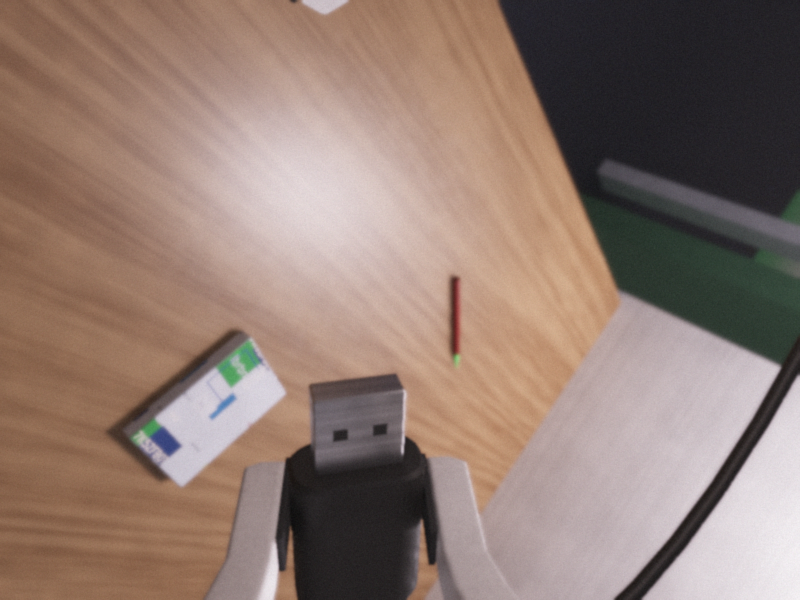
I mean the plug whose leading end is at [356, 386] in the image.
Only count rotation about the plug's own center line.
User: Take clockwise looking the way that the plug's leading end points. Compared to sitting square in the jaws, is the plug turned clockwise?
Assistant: Yes
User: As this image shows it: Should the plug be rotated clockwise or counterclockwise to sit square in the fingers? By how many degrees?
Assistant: Clockwise, 11°
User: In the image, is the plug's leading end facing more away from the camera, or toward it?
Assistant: Toward
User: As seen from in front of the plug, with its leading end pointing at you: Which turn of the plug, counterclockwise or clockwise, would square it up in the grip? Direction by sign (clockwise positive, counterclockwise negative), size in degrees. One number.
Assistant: 11
